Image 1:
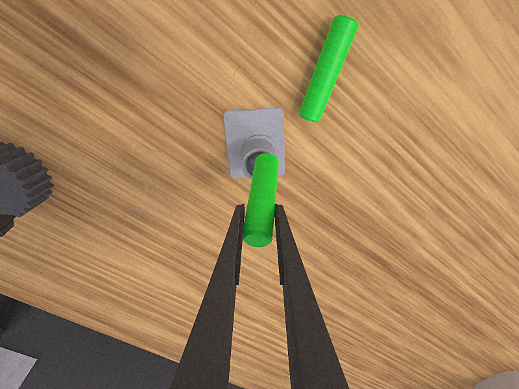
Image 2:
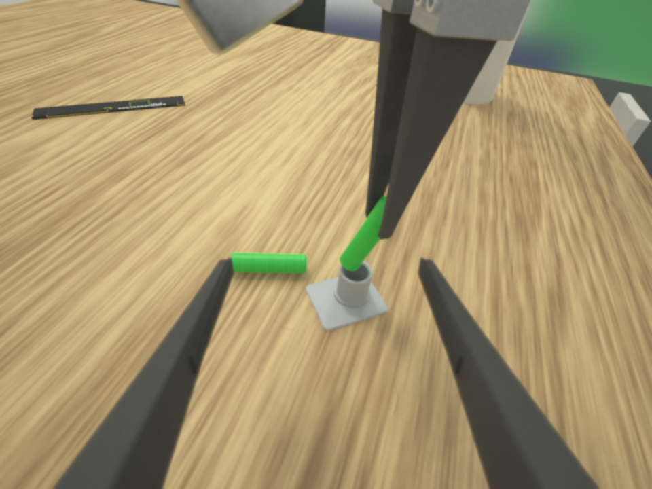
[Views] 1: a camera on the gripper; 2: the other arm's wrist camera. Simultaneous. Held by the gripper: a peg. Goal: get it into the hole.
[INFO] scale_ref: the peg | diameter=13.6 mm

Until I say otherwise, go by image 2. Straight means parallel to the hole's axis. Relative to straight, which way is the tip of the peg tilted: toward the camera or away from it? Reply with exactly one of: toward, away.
toward
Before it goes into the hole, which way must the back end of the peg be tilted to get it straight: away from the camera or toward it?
The back end must be tilted 5° toward the camera.
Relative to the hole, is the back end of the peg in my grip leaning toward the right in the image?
Yes
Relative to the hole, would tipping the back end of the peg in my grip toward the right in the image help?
No
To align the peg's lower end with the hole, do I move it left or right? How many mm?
right, 5.9 mm
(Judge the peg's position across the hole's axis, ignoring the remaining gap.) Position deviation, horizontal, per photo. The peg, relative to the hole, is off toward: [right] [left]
Left
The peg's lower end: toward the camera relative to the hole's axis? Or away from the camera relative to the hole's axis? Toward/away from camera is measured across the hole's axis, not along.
away
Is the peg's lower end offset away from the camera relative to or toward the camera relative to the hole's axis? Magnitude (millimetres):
away, 1.8 mm
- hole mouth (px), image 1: (259, 166)
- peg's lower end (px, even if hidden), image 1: (267, 161)
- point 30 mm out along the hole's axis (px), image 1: (259, 189)
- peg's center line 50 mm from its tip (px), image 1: (257, 235)
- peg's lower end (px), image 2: (347, 263)
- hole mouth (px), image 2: (356, 270)
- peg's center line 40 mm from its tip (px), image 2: (380, 219)
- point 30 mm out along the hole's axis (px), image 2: (362, 235)
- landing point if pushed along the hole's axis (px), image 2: (347, 267)
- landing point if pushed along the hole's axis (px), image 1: (267, 159)
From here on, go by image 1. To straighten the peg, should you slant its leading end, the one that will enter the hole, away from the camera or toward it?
away
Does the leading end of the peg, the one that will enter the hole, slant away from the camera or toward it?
toward
